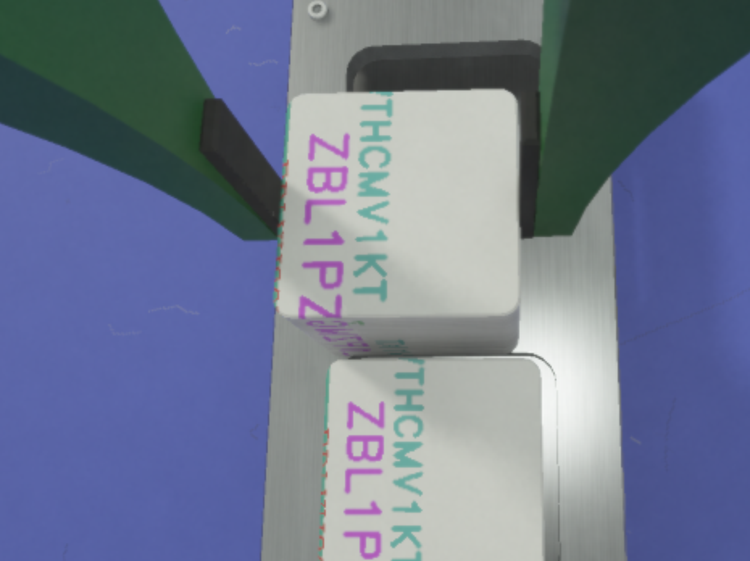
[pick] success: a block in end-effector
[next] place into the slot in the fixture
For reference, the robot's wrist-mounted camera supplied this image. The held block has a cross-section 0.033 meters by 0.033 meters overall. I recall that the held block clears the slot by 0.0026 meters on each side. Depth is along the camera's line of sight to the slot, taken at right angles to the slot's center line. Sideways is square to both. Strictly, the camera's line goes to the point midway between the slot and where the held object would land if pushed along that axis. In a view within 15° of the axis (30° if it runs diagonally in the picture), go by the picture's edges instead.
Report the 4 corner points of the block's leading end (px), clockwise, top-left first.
(334,175), (516,172), (519,355), (324,356)
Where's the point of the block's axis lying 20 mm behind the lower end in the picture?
(408,224)
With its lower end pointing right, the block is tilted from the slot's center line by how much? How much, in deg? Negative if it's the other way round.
-3
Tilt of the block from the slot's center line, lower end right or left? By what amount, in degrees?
3° left
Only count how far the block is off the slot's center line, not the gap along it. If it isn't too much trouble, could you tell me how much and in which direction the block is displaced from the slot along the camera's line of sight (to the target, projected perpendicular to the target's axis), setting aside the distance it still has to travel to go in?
20.4 mm toward the camera
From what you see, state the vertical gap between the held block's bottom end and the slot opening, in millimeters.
1.5
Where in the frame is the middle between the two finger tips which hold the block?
(407,220)
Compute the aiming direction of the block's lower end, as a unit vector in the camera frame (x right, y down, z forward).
[0.05, 0.27, 0.96]
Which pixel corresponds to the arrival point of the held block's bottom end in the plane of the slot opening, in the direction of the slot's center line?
(424,263)
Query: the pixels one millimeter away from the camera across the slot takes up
5.1
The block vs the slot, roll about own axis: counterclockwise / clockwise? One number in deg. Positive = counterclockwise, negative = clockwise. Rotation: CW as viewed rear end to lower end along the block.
0
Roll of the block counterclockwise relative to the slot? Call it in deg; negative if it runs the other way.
0
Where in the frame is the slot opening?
(446,138)
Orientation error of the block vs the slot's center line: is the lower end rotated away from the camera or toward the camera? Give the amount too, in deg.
2° toward
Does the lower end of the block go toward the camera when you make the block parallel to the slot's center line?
No
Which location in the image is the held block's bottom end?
(423,261)
